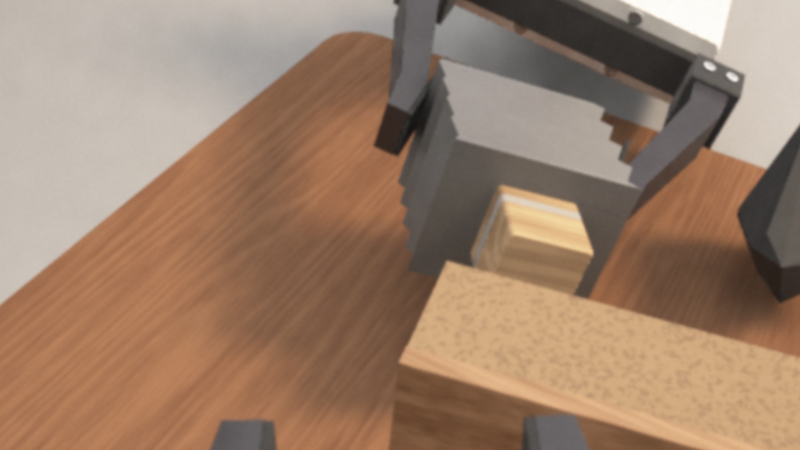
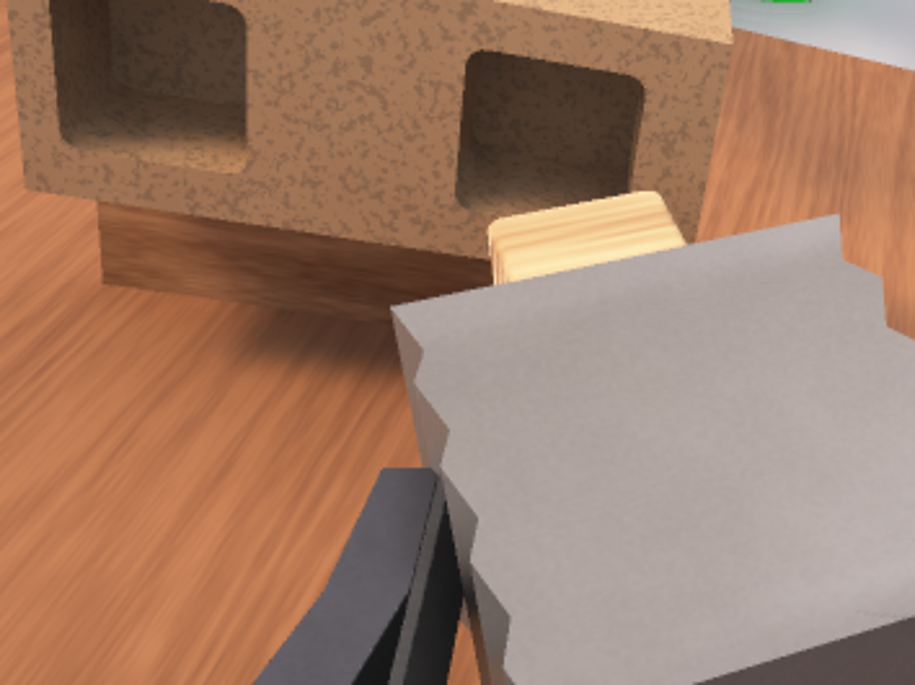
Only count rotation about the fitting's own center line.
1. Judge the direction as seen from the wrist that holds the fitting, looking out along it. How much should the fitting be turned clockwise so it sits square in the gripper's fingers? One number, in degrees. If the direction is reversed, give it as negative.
-2
